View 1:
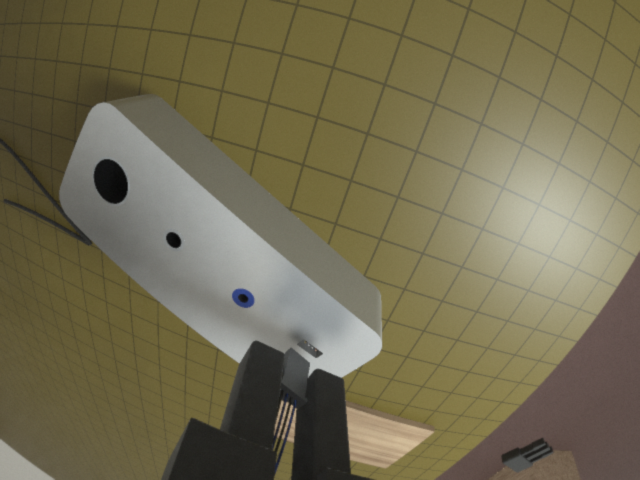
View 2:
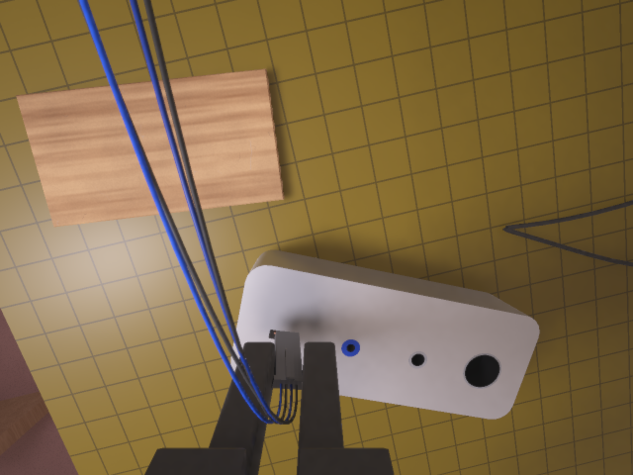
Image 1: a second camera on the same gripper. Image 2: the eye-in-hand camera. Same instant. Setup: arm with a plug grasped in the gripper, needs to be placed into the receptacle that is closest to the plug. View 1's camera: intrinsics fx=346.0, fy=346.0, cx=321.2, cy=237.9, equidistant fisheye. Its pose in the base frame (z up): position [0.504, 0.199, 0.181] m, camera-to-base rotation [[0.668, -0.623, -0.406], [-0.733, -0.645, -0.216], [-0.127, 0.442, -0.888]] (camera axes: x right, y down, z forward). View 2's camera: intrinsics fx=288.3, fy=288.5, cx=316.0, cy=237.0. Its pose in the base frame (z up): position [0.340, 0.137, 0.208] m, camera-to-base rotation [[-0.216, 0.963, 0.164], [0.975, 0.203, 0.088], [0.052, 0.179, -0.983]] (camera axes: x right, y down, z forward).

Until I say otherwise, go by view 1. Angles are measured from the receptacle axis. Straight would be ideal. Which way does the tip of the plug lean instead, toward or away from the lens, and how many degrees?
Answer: Away from the lens, 16°
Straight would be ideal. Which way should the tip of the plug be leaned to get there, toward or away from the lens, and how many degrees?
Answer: Toward the lens, 16°
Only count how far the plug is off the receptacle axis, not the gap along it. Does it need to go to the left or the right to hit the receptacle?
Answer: right
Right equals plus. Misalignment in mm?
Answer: -4.3 mm
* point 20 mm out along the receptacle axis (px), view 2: (277, 360)
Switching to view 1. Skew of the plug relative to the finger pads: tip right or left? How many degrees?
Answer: 7° right
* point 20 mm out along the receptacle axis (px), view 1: (302, 384)
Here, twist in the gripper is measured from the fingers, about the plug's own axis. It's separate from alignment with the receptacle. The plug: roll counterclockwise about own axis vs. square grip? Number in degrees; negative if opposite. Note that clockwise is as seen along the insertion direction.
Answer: -14
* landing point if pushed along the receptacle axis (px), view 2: (287, 329)
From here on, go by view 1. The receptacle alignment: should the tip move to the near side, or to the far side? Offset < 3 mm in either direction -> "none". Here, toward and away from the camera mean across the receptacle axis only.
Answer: none
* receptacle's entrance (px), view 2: (280, 335)
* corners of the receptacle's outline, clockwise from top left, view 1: (296, 344), (303, 338), (323, 353), (316, 358)
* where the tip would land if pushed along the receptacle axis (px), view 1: (299, 349)
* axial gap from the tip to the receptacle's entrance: 5.0 mm
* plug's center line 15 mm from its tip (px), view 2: (287, 360)
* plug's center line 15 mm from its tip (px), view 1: (293, 378)
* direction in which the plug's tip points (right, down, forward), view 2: [-0.12, -0.43, 0.89]
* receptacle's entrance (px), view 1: (310, 349)
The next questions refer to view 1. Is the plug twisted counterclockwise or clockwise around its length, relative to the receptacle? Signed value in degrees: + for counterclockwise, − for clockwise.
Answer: 0
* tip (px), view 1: (297, 358)
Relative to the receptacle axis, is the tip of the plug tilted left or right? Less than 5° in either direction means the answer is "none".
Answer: none
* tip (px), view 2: (286, 334)
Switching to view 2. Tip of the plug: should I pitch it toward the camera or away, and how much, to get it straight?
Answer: Away, 15°
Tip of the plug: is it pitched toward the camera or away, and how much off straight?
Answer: Toward, 15°
